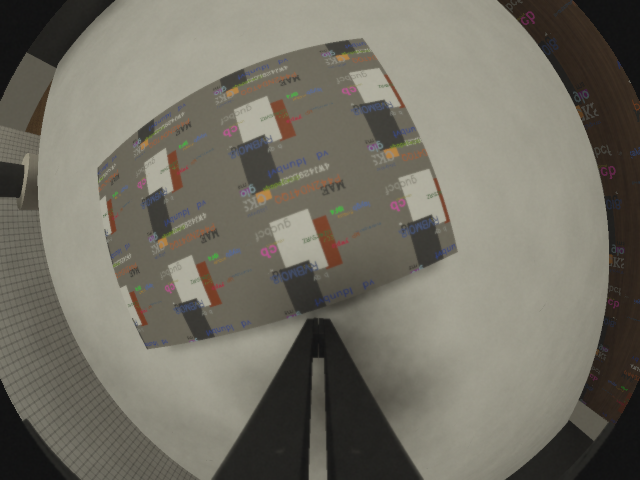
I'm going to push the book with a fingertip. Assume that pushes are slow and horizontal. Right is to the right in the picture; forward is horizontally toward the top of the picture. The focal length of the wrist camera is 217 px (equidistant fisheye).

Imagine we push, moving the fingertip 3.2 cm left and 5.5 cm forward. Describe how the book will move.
It slides along with almost no turn.

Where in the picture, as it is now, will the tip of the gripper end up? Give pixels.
[251, 221]

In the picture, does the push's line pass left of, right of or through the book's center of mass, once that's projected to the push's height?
Through it
